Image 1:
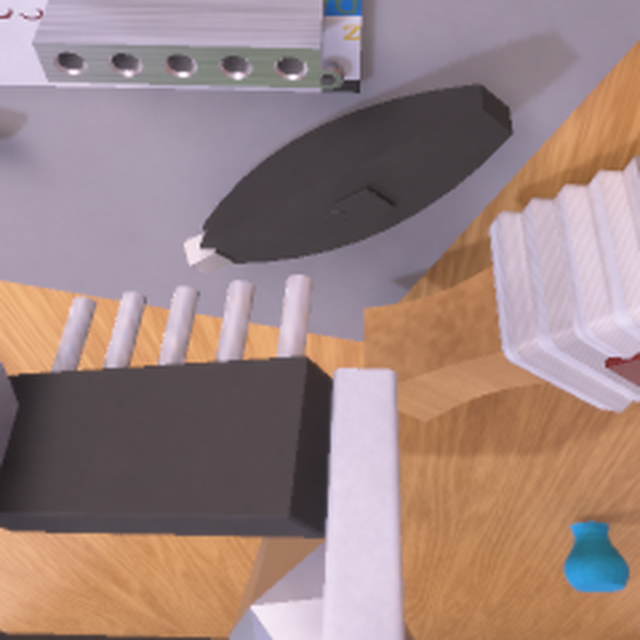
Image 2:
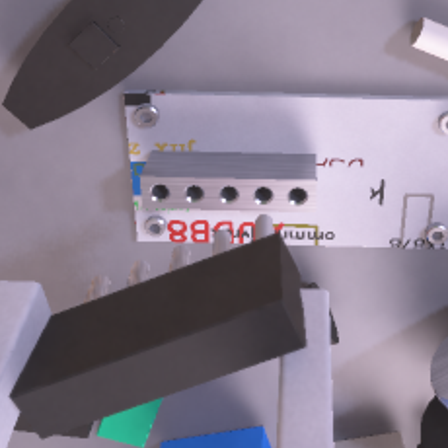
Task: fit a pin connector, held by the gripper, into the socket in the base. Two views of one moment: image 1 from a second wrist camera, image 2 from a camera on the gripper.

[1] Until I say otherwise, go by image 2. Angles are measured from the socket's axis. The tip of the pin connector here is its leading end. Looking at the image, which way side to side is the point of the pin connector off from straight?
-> Left
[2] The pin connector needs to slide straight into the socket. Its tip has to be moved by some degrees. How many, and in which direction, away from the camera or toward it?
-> 2.7 degrees, toward the camera.
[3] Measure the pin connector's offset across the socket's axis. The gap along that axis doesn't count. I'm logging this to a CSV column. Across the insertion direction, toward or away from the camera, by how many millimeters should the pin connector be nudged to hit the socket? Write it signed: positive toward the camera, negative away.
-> -7
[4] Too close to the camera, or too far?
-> Too close.
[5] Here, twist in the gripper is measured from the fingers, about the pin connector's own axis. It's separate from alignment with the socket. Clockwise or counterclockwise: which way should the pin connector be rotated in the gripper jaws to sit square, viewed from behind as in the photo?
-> Clockwise
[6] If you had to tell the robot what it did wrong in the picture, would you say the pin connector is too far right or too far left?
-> I'd say it's too far left.
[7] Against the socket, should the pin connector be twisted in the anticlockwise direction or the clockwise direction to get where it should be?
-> clockwise
